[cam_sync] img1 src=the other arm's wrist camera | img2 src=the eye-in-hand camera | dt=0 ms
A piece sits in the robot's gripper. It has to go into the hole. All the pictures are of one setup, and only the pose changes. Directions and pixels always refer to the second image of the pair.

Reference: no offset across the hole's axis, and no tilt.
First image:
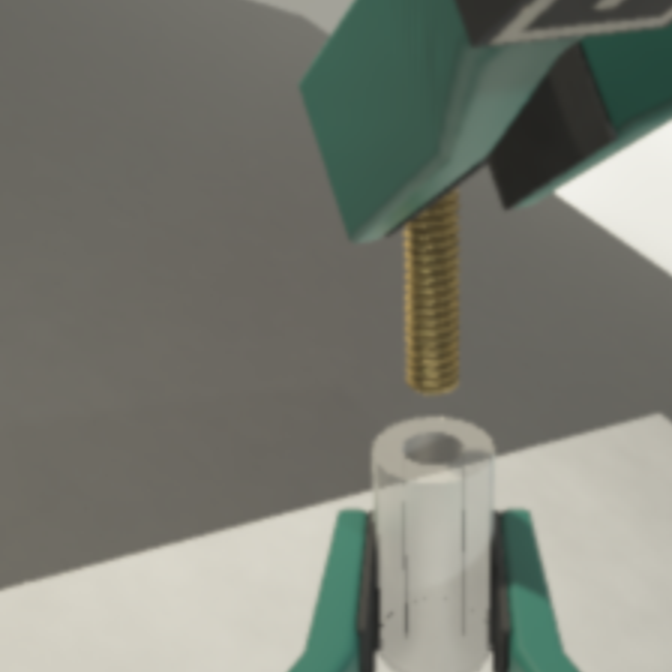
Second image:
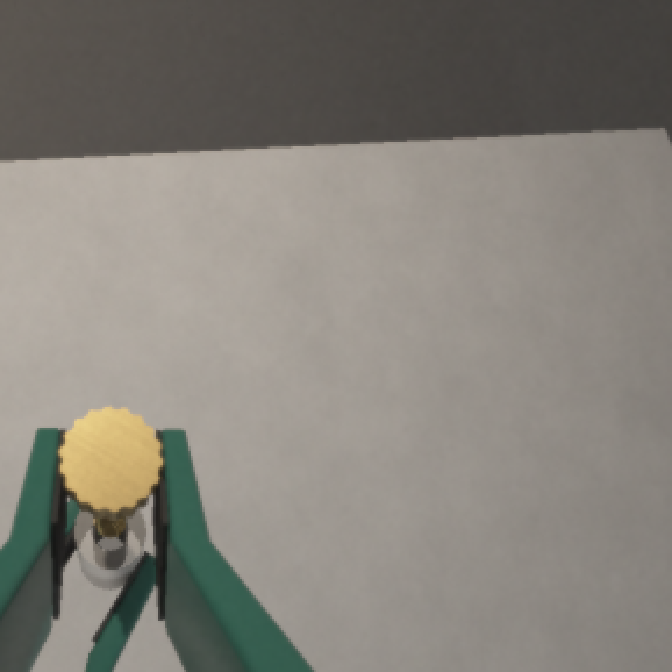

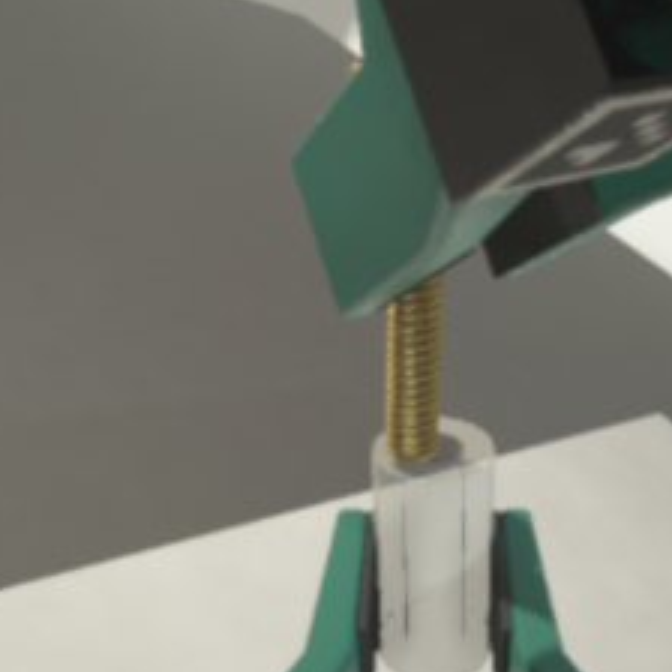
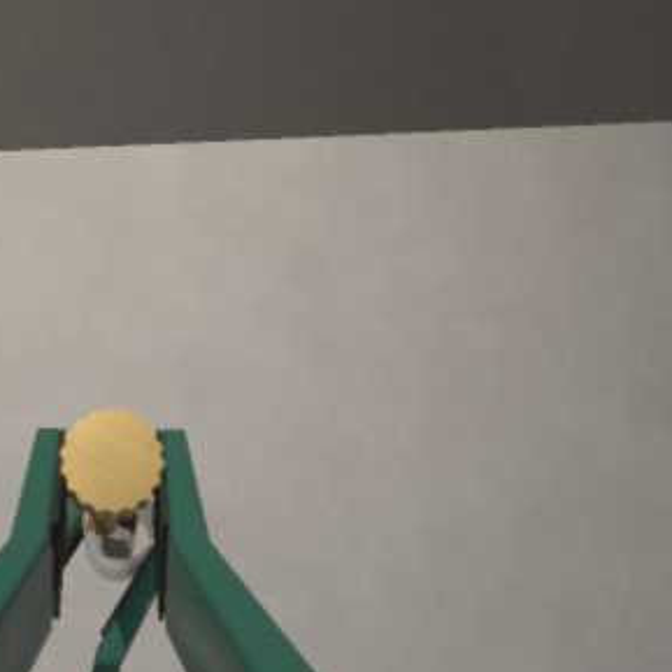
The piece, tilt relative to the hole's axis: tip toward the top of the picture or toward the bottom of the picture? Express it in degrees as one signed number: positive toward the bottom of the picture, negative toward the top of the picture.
-1

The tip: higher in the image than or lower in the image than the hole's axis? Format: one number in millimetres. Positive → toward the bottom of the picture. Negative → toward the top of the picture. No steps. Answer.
+0.5
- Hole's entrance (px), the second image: (119, 519)

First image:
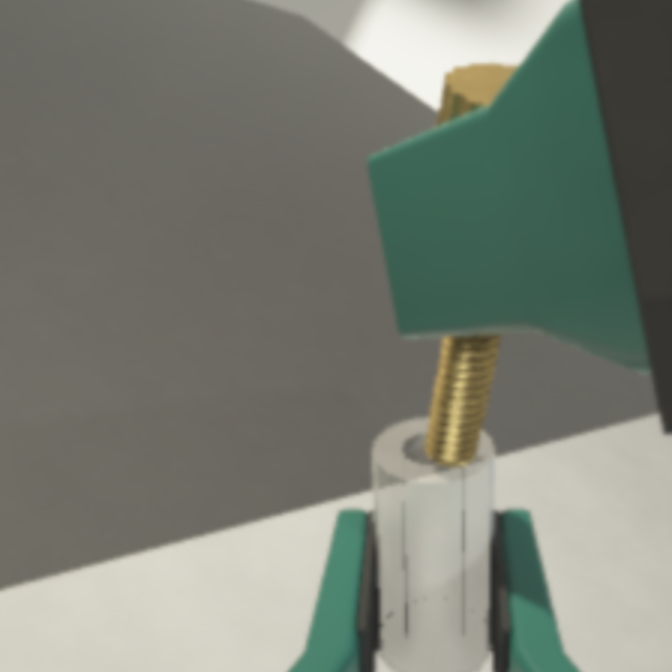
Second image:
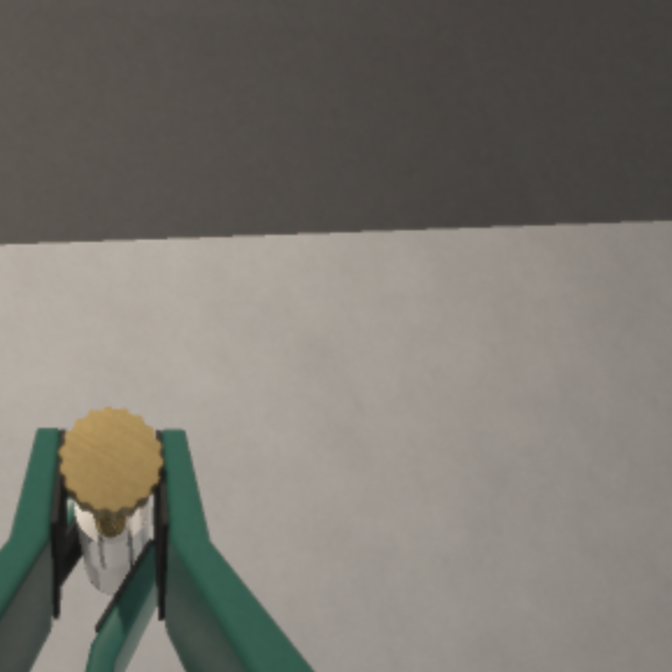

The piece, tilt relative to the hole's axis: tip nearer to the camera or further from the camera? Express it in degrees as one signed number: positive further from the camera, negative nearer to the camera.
+12

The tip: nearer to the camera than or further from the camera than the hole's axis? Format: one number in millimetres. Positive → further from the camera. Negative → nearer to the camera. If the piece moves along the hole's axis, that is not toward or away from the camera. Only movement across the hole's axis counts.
-4.6
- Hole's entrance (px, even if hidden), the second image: (111, 506)

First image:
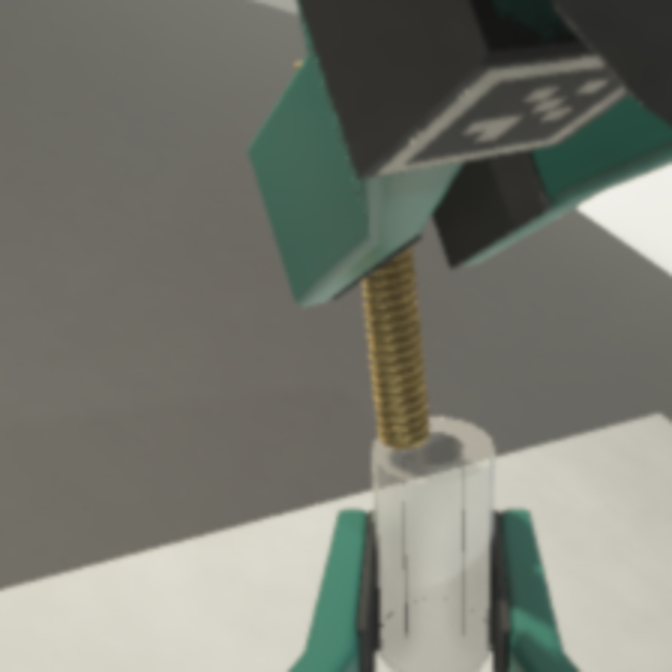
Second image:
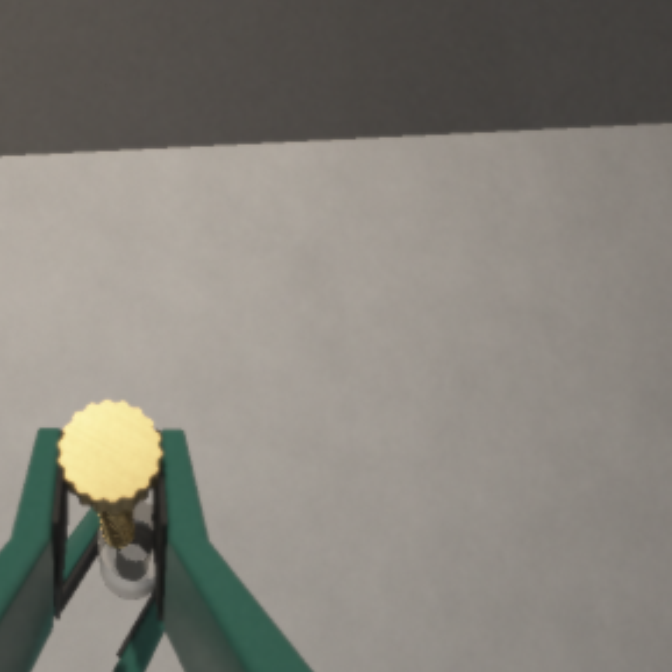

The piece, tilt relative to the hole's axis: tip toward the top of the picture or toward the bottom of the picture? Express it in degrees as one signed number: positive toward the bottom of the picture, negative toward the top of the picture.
+4

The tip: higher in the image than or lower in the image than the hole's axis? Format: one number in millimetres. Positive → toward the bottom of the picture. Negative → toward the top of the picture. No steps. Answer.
-1.2
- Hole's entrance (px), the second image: (135, 539)

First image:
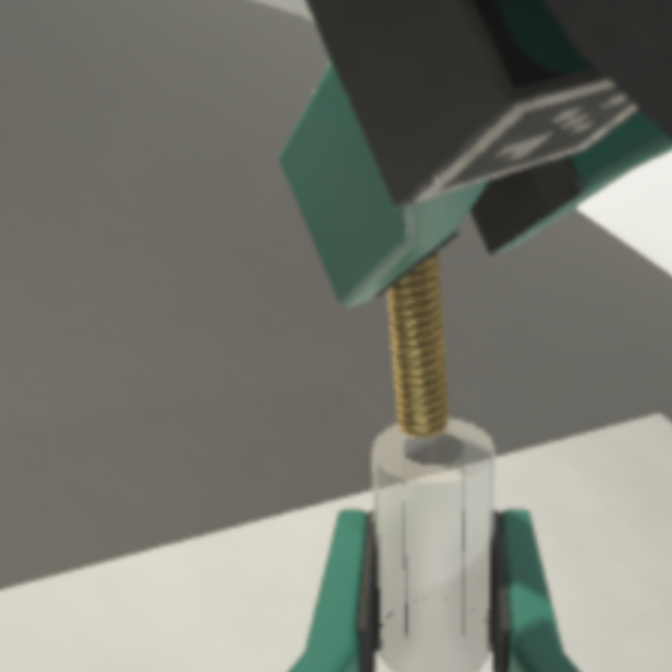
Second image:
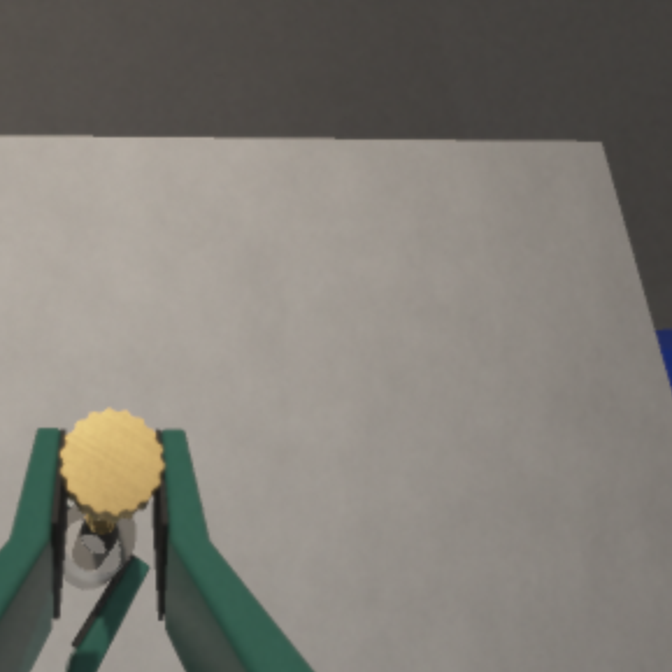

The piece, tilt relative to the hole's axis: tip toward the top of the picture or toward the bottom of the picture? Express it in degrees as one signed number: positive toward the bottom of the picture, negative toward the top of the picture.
0

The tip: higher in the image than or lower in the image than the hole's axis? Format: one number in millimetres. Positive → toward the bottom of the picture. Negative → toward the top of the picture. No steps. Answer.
-2.9
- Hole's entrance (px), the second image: (99, 532)

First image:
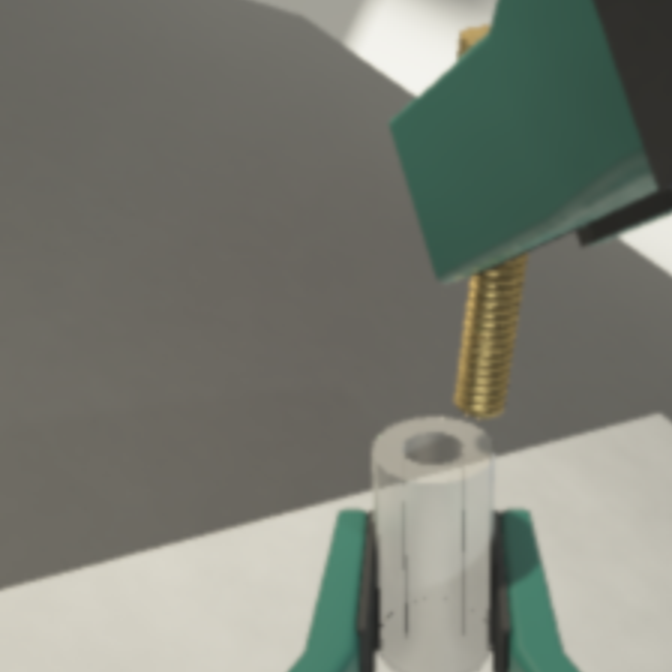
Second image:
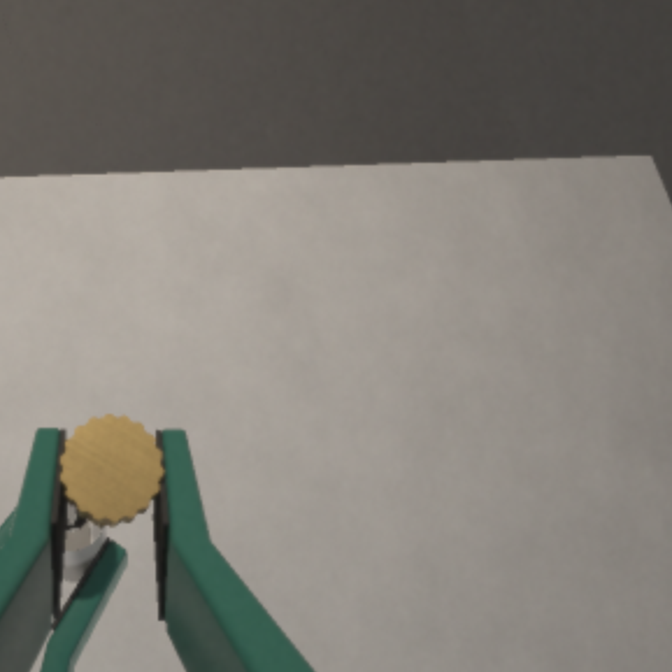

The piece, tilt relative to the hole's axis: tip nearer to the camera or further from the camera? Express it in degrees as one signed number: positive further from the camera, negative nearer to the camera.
+8

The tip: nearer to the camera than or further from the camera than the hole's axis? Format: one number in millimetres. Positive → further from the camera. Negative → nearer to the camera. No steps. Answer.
-1.7
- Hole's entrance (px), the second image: (70, 512)
